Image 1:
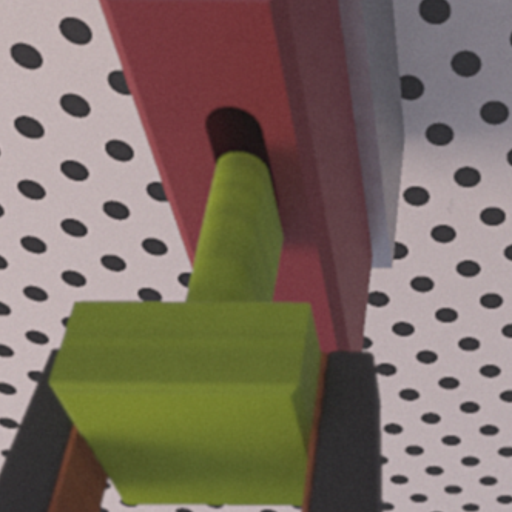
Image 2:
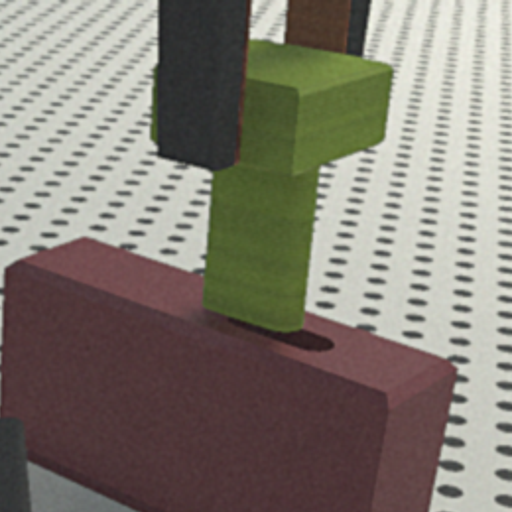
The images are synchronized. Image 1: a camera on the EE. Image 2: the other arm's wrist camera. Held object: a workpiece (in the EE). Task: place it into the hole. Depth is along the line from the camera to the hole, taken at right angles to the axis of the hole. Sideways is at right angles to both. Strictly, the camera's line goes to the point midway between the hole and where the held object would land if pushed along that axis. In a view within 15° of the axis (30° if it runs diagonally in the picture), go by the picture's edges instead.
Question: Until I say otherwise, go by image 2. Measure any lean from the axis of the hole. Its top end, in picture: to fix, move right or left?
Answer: right
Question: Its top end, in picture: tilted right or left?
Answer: left
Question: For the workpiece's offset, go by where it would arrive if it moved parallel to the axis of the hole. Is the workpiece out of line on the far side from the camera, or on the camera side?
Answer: On the far side from the camera, 3.0 mm.
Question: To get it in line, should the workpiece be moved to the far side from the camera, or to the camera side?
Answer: To the camera side, 3.0 mm.
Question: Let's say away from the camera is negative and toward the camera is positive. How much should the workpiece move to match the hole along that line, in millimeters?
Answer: +3.0 mm
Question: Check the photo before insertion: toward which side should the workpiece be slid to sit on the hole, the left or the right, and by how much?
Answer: The right, 5.2 mm
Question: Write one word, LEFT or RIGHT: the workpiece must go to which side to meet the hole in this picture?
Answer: RIGHT
